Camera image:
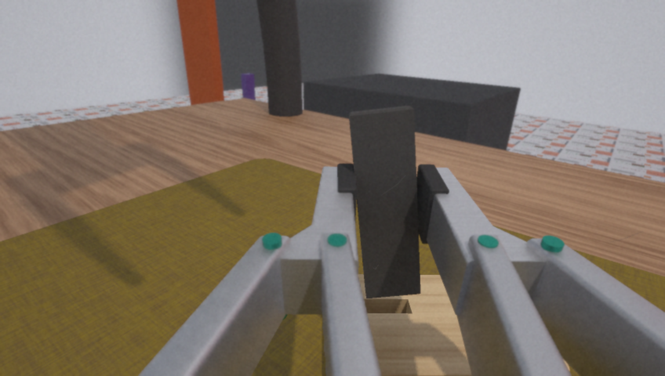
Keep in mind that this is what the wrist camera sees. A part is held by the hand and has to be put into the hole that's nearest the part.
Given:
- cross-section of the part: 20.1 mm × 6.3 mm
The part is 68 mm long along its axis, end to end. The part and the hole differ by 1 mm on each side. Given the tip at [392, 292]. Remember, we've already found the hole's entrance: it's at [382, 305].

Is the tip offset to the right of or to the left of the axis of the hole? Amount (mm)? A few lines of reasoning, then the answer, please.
Tip at [392, 292], hole at [382, 305]
Gap along the axis ≈ 11.2 mm
Pushed straight in, it lands at [389, 315]
Its miss has a component of 7.7 px to the right
Scale that way ≈ 2.57 px/mm
Offset = 7.7 / 2.57 = 3.0 mm
Answer: 3.0 mm right

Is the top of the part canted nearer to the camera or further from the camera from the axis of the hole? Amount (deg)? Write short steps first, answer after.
If it were straight, the part would be seen about 51° from end-on
It's seen about 55° from end-on
Its top leans 55 - 51 = 4° further from the camera, so its tip points nearer to the camera
Answer: 4 deg further

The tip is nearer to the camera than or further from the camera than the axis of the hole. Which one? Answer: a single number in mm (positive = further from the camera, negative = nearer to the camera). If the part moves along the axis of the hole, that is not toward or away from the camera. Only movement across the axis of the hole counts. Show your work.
Tip at [392, 292], hole at [382, 305]
Gap along the axis ≈ 11.2 mm
Pushed straight in, it lands at [389, 315]
Its miss has a component of 7.9 px nearer to the camera
Scale that way ≈ 1.77 px/mm
Offset = 7.9 / 1.77 = 4.5 mm
Answer: -4.5

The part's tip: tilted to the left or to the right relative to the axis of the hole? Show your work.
Tip at [392, 292]
50 mm back along its center line: [383, 164]
If it were straight, that would be at [406, 168]
The difference has a component of 23.4 px to the left
At about 3.1 px/mm, that's 23.4 / 3.1 = 7.5 mm
Its top leans asin(7.5 / 50) = 9° that way, so its tip points to the right
Answer: right

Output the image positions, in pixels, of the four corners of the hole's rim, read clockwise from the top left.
[354, 298], [407, 299], [412, 313], [356, 313]

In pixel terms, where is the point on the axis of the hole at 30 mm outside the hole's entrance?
[389, 242]

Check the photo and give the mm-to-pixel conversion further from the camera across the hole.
1.7
